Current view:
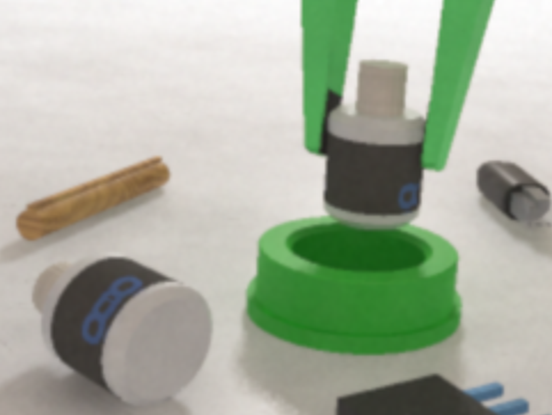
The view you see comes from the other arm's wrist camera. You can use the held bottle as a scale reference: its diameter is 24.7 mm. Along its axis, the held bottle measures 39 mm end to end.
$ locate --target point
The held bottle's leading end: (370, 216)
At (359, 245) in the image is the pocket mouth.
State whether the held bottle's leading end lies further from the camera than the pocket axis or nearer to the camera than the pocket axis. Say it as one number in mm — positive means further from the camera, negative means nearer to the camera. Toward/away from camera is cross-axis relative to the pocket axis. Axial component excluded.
7

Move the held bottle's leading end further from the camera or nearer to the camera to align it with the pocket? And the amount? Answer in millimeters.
7 mm nearer

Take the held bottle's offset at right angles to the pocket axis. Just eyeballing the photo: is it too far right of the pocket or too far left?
It's too far right.

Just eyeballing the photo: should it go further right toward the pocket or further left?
It should go further left.

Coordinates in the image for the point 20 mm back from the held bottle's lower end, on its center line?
(377, 140)

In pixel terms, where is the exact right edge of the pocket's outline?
(426, 250)

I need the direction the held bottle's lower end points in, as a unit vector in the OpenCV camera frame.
[-0.09, 0.98, 0.19]

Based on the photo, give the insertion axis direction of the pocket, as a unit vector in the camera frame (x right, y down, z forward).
[-0.09, 0.98, 0.20]

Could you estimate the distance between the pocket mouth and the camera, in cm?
27.8 cm

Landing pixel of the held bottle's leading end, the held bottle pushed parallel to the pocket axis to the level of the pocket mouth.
(369, 237)

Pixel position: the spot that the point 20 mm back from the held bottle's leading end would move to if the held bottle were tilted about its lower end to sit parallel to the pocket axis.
(377, 140)

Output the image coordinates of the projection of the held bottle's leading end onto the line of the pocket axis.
(361, 225)
